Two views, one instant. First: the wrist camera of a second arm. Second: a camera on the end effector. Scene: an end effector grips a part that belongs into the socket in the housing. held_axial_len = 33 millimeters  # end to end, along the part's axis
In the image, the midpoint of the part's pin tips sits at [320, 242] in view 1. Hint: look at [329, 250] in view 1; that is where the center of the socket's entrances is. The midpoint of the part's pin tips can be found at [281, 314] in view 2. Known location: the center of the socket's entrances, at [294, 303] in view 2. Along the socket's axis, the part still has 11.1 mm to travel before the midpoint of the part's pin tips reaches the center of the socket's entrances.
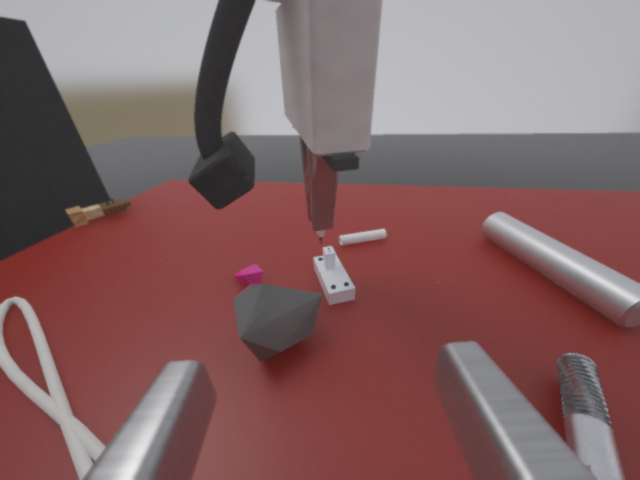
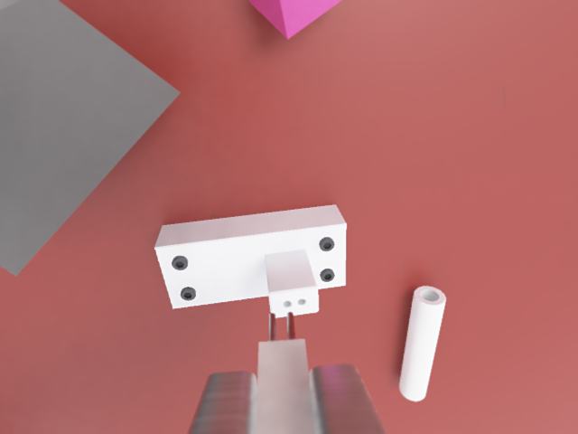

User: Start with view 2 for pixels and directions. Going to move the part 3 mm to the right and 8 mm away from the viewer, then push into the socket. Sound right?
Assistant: Not yet. Tilt the part's rear end 5 deg to the right, pivoting on its tip. Then make that move, and slide it straight in.
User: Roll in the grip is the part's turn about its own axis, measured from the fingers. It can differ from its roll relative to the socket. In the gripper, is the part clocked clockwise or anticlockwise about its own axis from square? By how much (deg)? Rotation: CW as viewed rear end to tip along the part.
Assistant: 0 deg
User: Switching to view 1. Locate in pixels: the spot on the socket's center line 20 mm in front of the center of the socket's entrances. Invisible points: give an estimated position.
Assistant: [328, 228]
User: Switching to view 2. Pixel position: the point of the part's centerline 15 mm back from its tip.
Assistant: [283, 381]
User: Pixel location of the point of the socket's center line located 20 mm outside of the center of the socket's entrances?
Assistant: [309, 376]
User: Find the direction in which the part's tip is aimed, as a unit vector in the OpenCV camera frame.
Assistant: [-0.03, -0.49, 0.87]
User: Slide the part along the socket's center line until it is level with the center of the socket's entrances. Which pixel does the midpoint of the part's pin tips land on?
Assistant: [275, 279]
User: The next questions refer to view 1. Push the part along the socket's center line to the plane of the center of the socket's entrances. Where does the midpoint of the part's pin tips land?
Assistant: [321, 254]
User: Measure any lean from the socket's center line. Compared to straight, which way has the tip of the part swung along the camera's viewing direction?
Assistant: Away from the camera
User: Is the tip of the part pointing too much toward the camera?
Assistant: No
